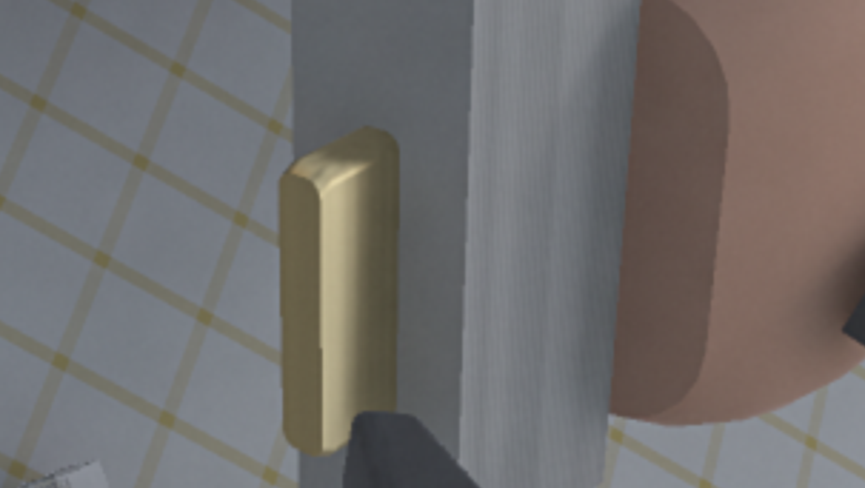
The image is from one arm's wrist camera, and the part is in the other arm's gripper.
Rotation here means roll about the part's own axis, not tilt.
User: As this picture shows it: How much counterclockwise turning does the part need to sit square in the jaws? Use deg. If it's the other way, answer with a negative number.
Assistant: -22
